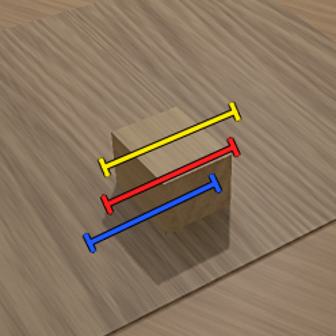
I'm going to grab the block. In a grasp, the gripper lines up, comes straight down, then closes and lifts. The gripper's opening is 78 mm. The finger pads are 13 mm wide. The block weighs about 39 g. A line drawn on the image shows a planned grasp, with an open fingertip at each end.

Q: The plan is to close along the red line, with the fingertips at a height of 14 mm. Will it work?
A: Yes
